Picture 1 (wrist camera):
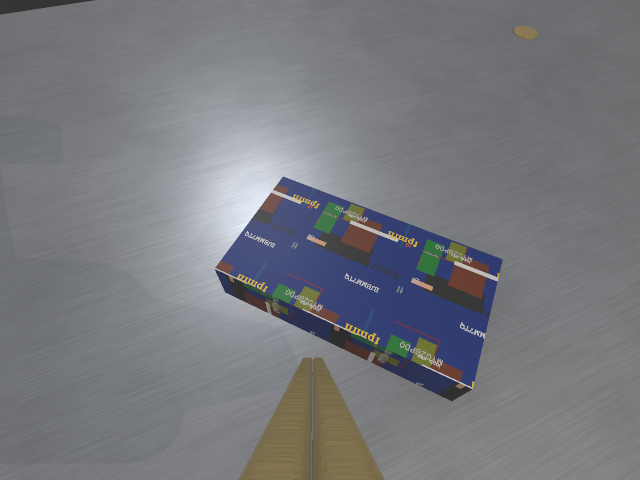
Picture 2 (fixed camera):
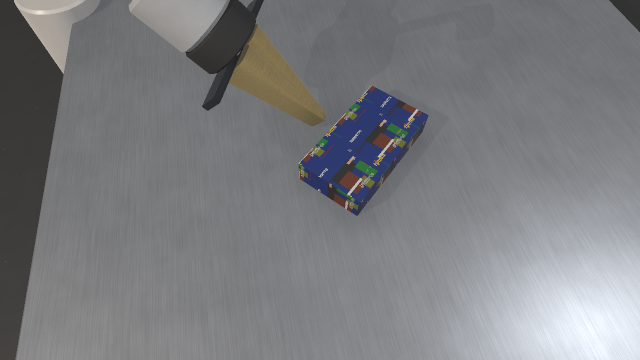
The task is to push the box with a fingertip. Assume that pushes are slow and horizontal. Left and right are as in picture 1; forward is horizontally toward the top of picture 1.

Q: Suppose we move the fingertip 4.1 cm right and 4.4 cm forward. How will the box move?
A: It slides, and turns counterclockwise by about 30° (seen from above).
